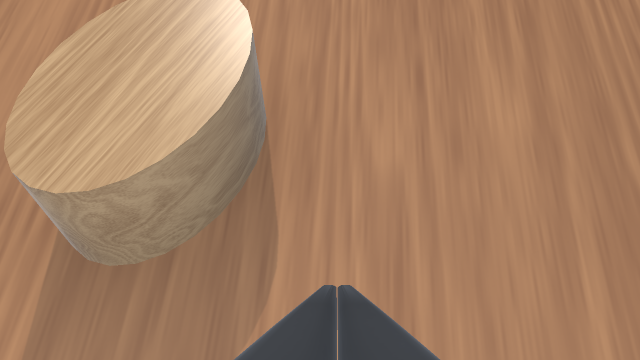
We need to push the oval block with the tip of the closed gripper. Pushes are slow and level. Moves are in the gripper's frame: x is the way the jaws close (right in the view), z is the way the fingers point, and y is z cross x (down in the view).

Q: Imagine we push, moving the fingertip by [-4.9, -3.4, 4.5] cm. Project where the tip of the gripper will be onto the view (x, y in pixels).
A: [163, 108]

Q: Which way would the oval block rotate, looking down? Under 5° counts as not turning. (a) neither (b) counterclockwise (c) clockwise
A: a
